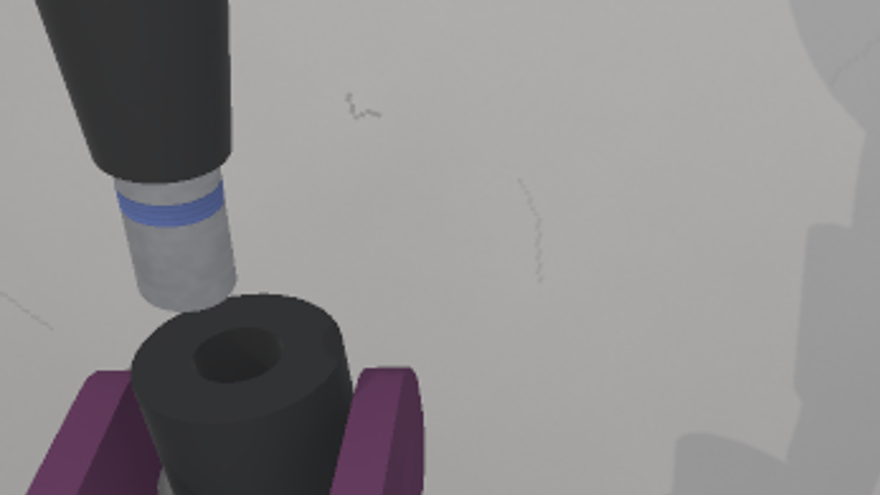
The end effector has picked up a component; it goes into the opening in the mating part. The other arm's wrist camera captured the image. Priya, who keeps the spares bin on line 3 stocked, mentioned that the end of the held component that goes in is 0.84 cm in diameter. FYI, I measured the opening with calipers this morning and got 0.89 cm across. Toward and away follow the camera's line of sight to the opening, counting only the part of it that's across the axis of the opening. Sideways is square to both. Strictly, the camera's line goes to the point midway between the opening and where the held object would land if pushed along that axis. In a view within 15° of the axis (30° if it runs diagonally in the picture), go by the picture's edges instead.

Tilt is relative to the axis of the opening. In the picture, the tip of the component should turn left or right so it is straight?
right
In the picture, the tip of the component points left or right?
left
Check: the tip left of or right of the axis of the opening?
left
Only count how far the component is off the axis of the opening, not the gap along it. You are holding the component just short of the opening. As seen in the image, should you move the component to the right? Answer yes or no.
Yes
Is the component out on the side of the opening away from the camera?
No
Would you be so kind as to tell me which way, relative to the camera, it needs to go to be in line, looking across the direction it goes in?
Away from the camera
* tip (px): (188, 284)
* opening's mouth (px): (237, 354)
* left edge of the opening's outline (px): (192, 365)
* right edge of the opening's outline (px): (282, 343)
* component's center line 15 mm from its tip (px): (159, 129)
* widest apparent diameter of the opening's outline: 93 px
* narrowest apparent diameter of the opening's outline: 53 px
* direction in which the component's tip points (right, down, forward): [-0.09, 0.71, 0.70]
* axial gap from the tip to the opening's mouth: 11.9 mm
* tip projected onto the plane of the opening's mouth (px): (220, 388)
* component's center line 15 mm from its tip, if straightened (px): (139, 127)
